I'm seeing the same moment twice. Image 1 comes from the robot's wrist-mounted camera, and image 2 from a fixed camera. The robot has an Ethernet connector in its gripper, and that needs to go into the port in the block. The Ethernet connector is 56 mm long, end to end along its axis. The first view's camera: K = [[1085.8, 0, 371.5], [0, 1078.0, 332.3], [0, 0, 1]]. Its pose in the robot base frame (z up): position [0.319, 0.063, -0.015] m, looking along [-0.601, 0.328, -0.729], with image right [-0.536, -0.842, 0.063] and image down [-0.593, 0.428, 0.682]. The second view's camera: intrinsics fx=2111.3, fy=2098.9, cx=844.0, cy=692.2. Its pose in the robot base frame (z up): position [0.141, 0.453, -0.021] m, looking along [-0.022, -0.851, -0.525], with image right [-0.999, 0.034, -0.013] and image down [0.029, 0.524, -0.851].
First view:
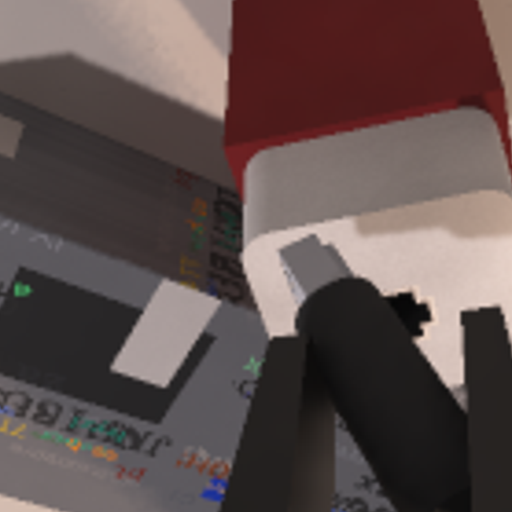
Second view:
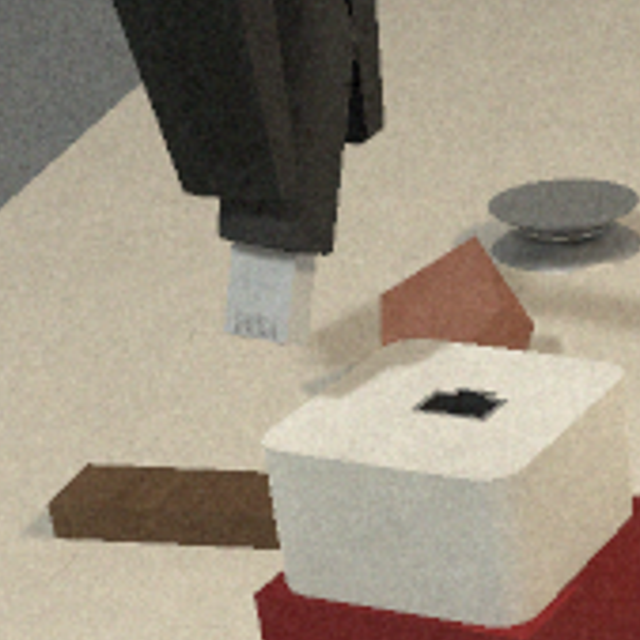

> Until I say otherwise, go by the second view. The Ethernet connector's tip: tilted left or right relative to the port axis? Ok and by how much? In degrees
Left, 14°

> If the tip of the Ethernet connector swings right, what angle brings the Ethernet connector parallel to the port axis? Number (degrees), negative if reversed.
14

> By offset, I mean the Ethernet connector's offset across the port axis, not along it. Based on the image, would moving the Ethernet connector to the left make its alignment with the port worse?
Yes

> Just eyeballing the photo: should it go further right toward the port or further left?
It should go further right.

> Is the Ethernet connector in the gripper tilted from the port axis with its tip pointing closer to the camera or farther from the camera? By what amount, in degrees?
Closer, 15°

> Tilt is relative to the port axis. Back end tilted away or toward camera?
away

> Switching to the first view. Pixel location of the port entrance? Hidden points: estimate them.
[400, 317]

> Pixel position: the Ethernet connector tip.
[303, 266]

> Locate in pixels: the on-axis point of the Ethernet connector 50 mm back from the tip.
[444, 484]

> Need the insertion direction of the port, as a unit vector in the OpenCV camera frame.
[-0.06, -0.68, 0.73]

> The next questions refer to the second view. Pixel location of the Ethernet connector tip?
[266, 338]

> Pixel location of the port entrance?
[459, 405]

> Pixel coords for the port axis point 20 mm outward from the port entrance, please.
[446, 292]

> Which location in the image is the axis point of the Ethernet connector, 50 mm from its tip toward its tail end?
[296, 23]

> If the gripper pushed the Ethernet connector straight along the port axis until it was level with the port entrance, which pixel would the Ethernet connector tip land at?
[278, 413]

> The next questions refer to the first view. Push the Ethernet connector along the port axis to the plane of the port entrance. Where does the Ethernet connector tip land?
[302, 216]
